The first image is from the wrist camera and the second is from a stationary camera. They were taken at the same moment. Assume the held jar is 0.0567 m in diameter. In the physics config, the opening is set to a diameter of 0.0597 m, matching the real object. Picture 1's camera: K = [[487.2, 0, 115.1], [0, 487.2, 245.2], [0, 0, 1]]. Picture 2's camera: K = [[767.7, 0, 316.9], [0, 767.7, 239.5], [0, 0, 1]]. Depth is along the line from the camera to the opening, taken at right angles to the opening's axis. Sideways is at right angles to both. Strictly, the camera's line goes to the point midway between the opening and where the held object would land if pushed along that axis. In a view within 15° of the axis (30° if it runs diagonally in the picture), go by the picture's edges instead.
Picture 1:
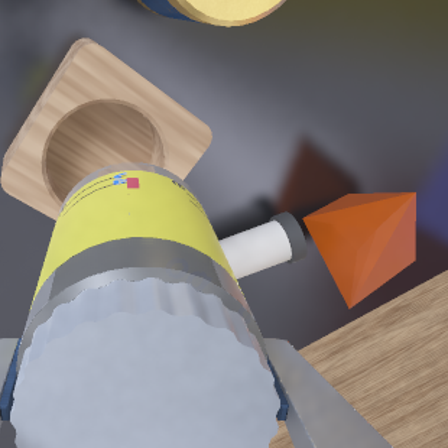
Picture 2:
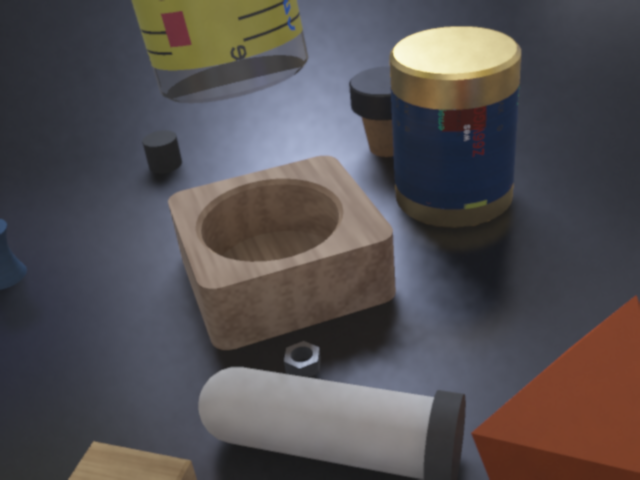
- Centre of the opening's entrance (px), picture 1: [106, 165]
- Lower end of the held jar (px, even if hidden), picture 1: [131, 233]
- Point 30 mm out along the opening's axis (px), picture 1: [116, 185]
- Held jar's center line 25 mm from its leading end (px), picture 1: [133, 263]
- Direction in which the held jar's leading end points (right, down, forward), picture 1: [0.00, -0.42, 0.91]
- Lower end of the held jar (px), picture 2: [235, 77]
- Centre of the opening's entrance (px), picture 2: [269, 216]
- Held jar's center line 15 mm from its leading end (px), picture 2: [225, 38]
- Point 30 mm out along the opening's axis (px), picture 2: [259, 155]
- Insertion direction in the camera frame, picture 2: [0.10, 0.81, 0.57]
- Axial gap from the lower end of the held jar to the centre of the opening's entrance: 0.0662 m
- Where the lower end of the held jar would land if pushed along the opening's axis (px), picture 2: [260, 223]
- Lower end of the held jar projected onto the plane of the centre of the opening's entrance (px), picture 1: [106, 176]
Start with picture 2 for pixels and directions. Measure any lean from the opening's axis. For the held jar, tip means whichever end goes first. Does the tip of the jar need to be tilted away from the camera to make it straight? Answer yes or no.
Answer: yes
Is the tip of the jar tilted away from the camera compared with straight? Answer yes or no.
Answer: no
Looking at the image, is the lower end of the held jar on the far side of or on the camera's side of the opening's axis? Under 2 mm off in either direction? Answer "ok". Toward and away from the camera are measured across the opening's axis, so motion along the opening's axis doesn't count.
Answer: Camera's side
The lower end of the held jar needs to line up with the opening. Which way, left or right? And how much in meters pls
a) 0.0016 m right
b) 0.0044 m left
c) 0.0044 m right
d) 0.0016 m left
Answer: c
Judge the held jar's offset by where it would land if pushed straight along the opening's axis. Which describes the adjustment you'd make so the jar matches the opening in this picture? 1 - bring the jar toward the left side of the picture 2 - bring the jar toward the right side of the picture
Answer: 2
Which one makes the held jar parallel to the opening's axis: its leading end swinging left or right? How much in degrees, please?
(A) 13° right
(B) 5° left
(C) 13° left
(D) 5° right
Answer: B
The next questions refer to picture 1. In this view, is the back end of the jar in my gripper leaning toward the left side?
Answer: Yes
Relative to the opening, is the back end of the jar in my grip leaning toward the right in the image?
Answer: No
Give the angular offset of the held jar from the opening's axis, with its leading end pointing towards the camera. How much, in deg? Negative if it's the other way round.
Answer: -6
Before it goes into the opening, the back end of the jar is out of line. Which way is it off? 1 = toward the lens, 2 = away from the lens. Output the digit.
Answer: 1
